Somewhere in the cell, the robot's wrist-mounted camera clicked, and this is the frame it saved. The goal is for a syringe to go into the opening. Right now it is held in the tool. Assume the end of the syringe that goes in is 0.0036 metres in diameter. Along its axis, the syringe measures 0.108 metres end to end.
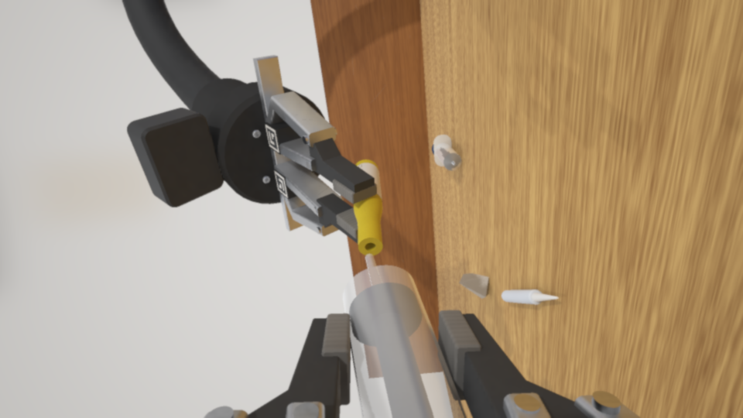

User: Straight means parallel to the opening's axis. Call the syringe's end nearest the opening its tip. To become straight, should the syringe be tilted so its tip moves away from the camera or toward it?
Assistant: It should be tilted so its tip moves toward the camera.
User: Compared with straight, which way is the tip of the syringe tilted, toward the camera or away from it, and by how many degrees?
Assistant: Away from the camera, 3°
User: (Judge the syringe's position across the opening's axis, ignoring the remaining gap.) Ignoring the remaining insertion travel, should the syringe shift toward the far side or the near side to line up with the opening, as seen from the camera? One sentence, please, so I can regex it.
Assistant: It should shift toward the far side.
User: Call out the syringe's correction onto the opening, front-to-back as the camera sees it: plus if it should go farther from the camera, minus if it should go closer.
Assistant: +22 mm
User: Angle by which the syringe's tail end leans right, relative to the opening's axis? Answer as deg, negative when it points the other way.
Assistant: 8
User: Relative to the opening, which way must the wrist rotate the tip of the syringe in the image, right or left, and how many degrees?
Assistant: Right, 8 degrees
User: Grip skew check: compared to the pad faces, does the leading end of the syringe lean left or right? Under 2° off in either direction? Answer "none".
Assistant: Left
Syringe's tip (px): (369, 256)
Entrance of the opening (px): (370, 246)
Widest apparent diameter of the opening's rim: 11 px
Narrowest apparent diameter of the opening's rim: 8 px
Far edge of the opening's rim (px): (370, 251)
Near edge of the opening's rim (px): (370, 242)
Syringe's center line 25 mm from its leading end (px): (383, 308)
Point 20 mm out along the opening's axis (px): (372, 279)
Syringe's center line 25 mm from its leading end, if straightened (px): (372, 312)
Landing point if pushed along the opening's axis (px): (366, 209)
